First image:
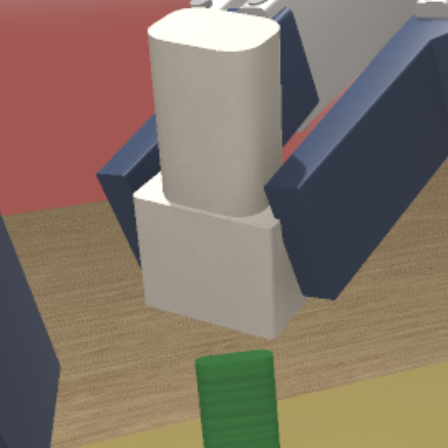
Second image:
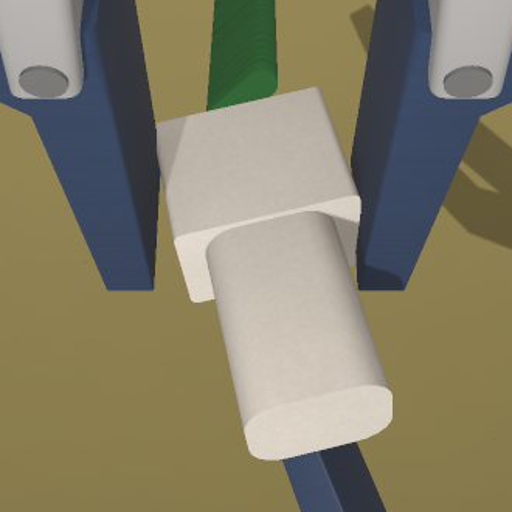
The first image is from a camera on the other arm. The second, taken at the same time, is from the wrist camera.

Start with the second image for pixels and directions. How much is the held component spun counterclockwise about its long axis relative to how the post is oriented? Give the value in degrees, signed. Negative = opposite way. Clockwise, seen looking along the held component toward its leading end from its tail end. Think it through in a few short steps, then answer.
Across its leading end, its midline runs from (160, 159) to (323, 122)
Matched to the post, that would run from (184, 187) to (304, 90)
So it's rolled about 37° clockwise
=> -37
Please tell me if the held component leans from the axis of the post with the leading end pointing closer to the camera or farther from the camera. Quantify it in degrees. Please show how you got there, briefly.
Leading end at (242, 140)
30 mm back along its center line: (284, 295)
If it were straight, that would be at (239, 267)
The difference has a component of 33.8 px farther from the camera
At about 5.46 px/mm, that's 33.8 / 5.46 = 6.2 mm
Its tail end leans asin(6.2 / 30) = 12° that way, so its leading end points closer to the camera
=> 12° closer
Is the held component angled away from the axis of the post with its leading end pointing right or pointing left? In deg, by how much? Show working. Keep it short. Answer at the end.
Leading end at (242, 140)
30 mm back along its center line: (284, 295)
If it were straight, that would be at (239, 267)
The difference has a component of 46.3 px right
At about 7.36 px/mm, that's 46.3 / 7.36 = 6.3 mm
Its tail end leans asin(6.3 / 30) = 12° that way, so its leading end points left
=> 12° left
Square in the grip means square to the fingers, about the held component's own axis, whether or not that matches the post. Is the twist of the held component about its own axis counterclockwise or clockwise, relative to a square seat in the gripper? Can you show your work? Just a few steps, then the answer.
Across its leading end, its midline runs from (160, 159) to (323, 122)
Square in the fingers, that would run from (159, 153) to (323, 128)
So it's rolled about 6° counterclockwise
=> Counterclockwise
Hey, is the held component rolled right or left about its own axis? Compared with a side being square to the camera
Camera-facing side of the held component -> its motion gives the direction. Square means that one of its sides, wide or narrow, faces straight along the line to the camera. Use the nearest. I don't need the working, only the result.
Right
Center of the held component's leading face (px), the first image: (229, 299)
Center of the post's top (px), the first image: (234, 357)
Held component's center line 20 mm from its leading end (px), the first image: (223, 201)
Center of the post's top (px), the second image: (241, 101)
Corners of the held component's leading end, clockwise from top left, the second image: (150, 122), (320, 84), (326, 157), (169, 193)
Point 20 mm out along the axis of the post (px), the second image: (240, 172)
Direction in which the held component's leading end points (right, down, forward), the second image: [-0.20, -0.75, 0.63]
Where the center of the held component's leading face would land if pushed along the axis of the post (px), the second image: (243, 102)
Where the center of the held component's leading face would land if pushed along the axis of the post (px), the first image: (234, 357)
